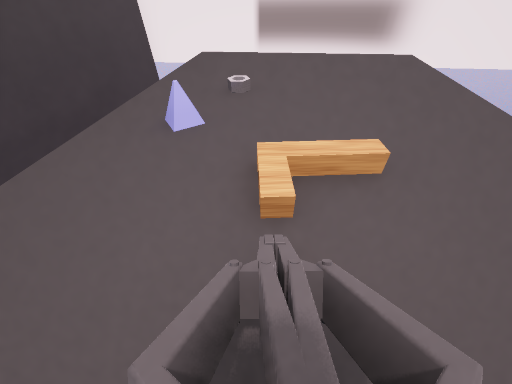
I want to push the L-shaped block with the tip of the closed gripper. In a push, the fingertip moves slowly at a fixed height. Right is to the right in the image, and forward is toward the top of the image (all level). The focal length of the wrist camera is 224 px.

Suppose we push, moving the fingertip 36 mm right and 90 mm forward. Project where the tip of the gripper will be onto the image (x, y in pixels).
(304, 172)

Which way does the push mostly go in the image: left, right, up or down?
up

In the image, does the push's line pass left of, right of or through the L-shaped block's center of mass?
Through it

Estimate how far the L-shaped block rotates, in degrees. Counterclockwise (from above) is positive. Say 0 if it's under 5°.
0

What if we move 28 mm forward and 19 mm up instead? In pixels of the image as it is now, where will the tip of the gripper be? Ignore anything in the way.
(272, 204)

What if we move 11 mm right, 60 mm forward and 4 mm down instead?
(281, 196)

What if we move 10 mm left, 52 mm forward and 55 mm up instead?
(258, 143)

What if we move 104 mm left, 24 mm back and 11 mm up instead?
(97, 279)

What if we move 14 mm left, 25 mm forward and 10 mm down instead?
(253, 232)
